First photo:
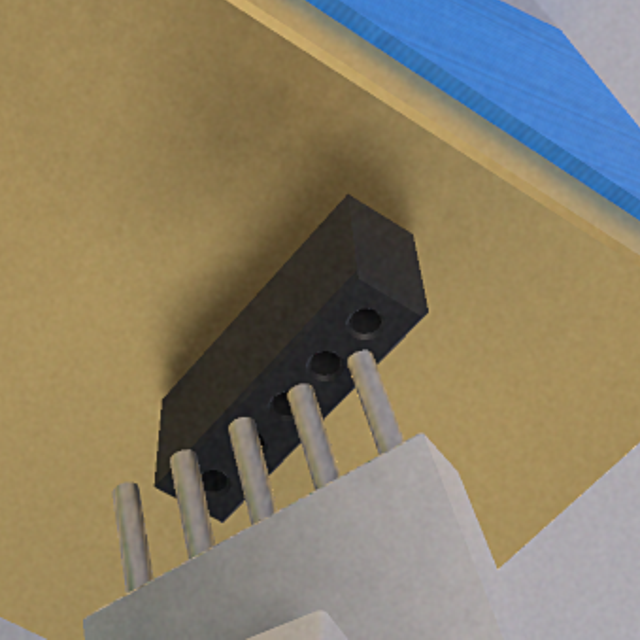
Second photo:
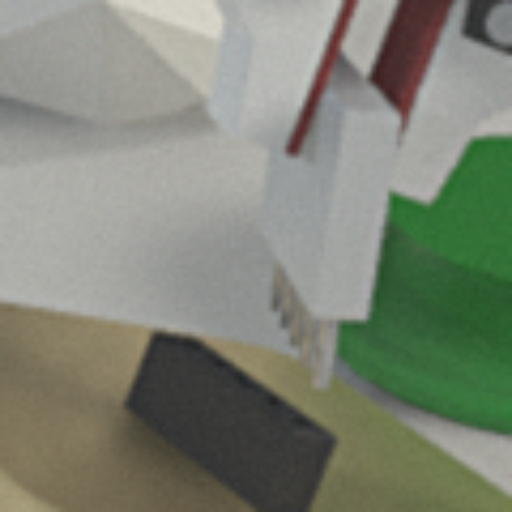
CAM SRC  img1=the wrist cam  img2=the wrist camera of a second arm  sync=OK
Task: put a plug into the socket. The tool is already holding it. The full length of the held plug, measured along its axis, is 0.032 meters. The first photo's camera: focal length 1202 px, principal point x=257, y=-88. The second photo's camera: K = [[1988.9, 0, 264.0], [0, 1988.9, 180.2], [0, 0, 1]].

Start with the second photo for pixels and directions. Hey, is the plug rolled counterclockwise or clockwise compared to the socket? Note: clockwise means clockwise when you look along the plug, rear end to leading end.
clockwise
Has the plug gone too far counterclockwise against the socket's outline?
No
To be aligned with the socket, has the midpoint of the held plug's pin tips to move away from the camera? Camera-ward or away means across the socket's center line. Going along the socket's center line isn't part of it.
no
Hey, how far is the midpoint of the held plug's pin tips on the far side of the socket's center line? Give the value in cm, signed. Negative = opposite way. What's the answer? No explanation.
0.3
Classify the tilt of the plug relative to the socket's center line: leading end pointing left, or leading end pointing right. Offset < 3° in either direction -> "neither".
right
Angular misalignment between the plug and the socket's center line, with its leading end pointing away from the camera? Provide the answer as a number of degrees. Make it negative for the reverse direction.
11
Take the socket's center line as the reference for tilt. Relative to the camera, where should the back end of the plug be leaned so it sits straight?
Away from the camera
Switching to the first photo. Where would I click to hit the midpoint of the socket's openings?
x=286, y=406
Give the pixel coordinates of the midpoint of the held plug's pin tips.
x=241, y=425
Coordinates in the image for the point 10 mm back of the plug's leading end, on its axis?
x=274, y=555
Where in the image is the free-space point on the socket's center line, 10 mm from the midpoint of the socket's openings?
x=290, y=512
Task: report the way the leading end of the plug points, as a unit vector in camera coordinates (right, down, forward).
[-0.23, -0.52, 0.82]
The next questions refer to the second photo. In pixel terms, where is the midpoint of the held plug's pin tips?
x=297, y=344
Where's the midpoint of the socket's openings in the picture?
x=243, y=380
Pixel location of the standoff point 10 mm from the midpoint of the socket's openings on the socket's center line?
x=275, y=299
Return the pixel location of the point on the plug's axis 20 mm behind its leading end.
x=324, y=180
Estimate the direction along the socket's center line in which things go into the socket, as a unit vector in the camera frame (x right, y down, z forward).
[-0.36, 0.92, 0.14]
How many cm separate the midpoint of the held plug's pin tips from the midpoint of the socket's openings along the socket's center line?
0.6 cm
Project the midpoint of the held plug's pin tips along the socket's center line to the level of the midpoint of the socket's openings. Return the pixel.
x=279, y=388
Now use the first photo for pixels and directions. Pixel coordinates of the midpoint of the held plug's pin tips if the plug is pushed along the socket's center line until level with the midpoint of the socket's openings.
x=242, y=370
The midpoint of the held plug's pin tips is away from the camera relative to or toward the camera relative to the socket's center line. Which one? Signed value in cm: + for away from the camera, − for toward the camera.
-0.4
